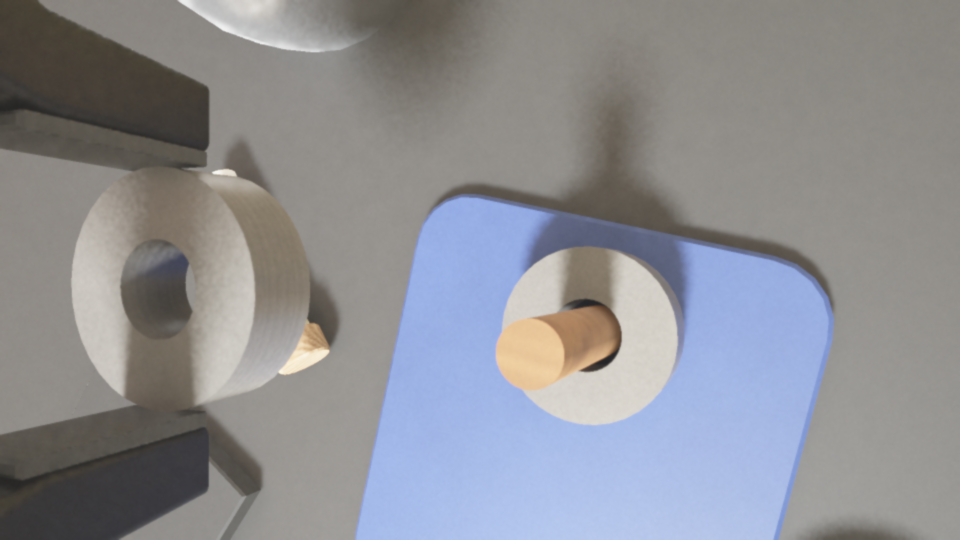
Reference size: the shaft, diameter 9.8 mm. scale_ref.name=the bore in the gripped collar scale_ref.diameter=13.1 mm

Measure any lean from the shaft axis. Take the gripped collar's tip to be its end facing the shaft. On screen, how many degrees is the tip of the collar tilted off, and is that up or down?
2°, up
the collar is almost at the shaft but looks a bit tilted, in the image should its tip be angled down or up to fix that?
its tip should be angled down.
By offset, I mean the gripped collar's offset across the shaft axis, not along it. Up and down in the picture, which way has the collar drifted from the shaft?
Up
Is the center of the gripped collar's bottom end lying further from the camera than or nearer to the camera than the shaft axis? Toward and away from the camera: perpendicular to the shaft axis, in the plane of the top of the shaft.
further
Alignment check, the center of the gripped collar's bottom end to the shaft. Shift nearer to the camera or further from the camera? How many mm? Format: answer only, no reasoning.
41.3 mm nearer
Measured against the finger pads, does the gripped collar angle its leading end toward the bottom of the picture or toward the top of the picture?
up
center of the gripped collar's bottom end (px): (220, 285)
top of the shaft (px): (529, 354)
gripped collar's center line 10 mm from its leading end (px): (164, 289)
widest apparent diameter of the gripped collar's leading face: 219 px
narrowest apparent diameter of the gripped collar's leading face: 170 px
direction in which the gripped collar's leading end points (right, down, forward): [0.39, -0.03, 0.92]
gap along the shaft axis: 12.4 mm
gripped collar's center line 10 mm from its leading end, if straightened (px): (164, 286)
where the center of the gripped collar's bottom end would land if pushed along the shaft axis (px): (276, 284)
